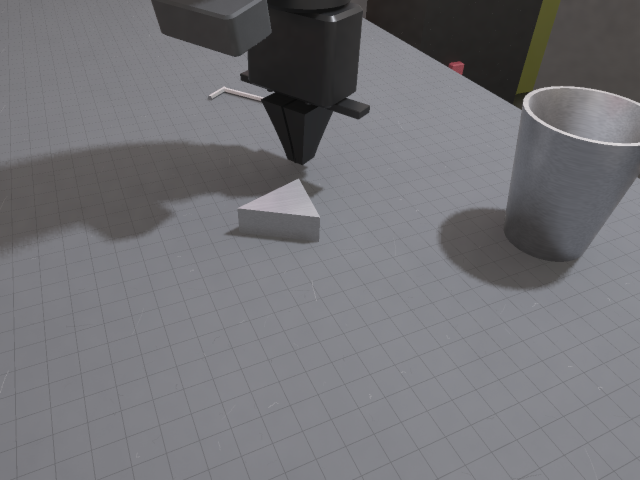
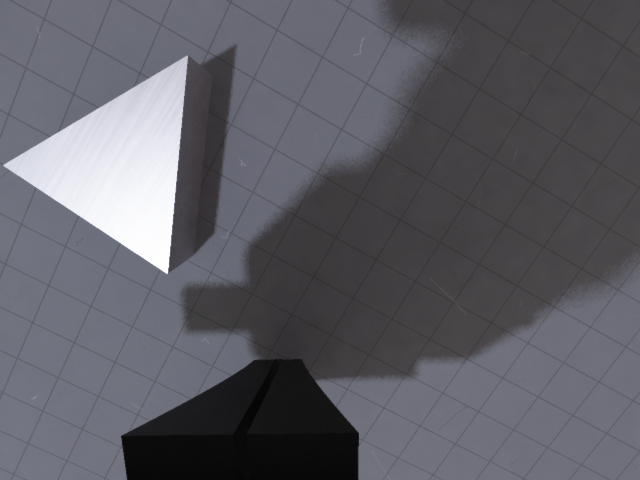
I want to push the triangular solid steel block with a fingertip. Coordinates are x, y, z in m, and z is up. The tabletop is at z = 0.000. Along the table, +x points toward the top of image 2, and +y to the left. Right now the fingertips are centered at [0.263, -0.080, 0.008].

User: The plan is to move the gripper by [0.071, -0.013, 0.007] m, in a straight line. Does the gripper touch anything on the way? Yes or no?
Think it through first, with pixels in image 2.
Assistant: Path of the gripper's tip: [279, 381] to [321, 150]
Height above the table: 0.008 m to 0.015 m
Nothing is in the way.
Answer: No
